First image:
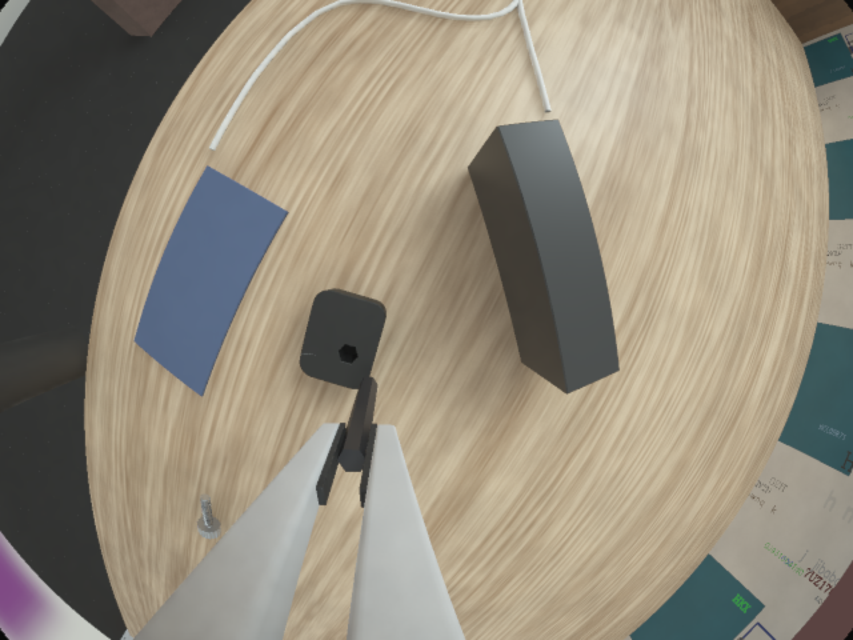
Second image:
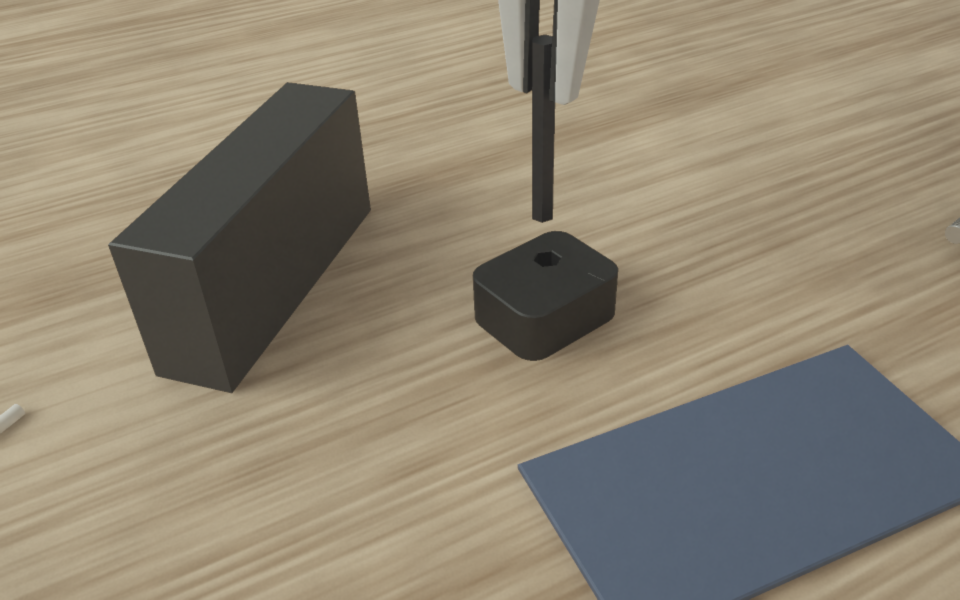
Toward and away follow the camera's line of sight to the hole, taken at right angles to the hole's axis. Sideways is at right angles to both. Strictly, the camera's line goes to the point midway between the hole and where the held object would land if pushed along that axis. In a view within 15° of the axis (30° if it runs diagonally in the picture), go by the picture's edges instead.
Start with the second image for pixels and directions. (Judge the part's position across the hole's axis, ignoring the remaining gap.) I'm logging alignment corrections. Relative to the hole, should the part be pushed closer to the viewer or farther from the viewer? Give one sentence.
It should be pushed closer to the viewer.

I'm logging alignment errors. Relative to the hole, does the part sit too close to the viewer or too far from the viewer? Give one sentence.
It sits too far from the viewer.

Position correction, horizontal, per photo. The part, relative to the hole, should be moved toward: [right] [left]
Right

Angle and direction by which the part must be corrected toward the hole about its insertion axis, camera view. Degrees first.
16° clockwise

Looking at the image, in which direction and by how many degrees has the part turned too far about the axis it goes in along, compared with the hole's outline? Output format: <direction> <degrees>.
counterclockwise 16
